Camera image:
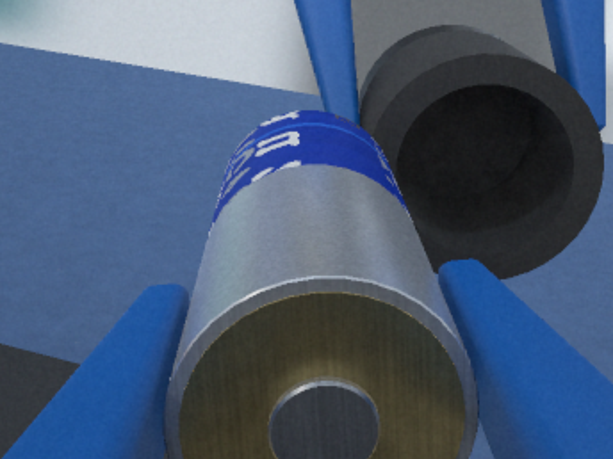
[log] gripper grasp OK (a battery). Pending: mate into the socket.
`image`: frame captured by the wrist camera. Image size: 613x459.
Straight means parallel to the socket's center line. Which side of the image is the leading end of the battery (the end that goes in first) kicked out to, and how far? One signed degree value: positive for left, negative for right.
3°
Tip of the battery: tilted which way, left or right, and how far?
3° to the left
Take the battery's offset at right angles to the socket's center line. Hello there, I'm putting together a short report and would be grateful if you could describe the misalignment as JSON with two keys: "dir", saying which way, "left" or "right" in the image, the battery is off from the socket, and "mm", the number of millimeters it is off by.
{"dir": "left", "mm": 34.6}
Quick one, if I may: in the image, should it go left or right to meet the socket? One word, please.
right
